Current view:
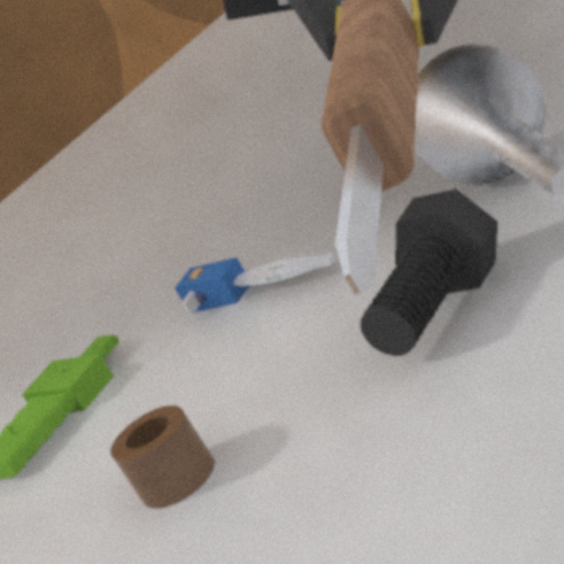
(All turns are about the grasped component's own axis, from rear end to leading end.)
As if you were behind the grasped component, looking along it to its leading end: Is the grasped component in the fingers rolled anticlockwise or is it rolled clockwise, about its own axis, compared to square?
clockwise
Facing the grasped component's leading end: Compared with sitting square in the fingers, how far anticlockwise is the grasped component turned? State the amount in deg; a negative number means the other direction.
17.2
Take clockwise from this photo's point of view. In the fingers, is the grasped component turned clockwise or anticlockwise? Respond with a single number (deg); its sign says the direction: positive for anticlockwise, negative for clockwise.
17.2
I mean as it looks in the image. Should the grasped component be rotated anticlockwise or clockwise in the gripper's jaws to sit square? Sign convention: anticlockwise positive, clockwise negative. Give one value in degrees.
-17.2
